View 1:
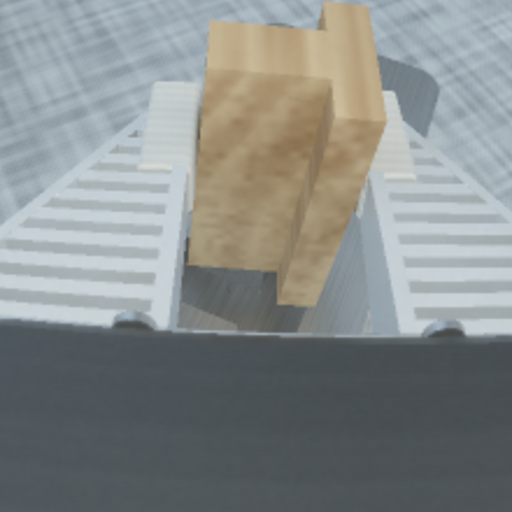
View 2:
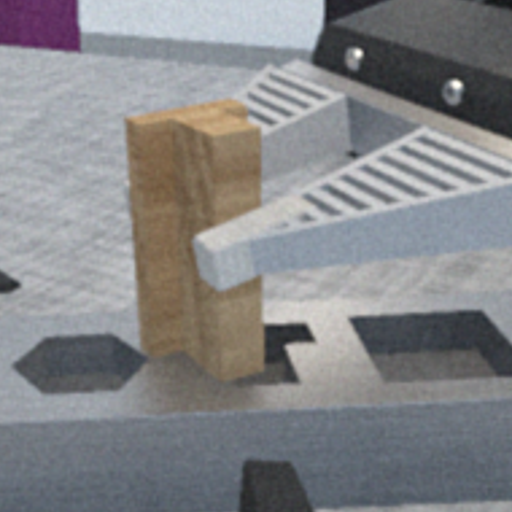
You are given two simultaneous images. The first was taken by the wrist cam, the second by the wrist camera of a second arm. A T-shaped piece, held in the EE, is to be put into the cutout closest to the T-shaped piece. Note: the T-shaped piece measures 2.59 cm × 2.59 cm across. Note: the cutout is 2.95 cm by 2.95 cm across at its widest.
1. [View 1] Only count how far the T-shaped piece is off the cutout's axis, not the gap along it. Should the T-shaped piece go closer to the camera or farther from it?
Closer
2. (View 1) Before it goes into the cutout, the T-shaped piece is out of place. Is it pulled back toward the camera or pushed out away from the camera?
Pushed out
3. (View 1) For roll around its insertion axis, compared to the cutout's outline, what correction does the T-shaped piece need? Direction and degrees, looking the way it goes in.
Clockwise 21°
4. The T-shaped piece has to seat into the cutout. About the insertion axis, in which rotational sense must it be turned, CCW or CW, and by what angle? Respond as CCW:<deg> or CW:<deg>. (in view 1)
CW:21
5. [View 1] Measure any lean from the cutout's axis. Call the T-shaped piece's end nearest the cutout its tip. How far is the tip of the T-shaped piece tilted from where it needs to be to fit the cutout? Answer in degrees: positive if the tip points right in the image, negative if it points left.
-2°
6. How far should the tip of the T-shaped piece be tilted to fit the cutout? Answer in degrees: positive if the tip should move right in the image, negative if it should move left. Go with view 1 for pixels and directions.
+2°
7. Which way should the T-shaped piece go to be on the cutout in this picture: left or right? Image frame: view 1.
left
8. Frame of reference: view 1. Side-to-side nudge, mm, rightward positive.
-2.0 mm
